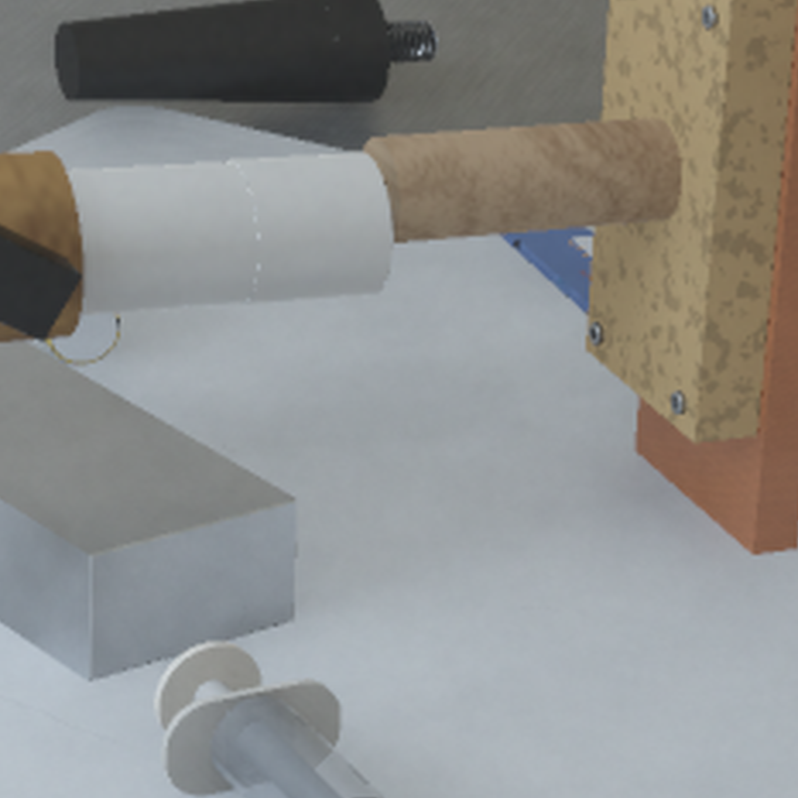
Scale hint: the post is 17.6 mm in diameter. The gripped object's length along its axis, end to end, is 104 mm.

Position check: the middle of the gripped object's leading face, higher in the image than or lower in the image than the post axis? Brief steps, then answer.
Leading end at [369, 223], post at [379, 190]
Gap along the axis ≈ 1.6 mm
Pushed straight on, it lands at [378, 223]
Its miss has a component of 32.1 px down in the image
Scale that way ≈ 6.1 px/mm
Offset = 32.1 / 6.1 = 5.3 mm
So: Lower
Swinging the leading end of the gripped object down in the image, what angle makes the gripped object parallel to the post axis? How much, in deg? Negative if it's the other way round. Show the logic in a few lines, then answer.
Leading end at [369, 223]
50 mm back along its center line: [70, 243]
If it were straight, that would be at [74, 248]
The difference has a component of 4.8 px up in the image
At about 6.35 px/mm, that's 4.8 / 6.35 = 0.8 mm
Its rear end leans asin(0.8 / 50) = 1° that way, so its leading end points down in the image
So: -1
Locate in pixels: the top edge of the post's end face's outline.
[374, 137]
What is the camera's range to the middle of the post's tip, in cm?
58.3 cm
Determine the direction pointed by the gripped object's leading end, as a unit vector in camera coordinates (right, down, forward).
[0.88, -0.13, 0.46]
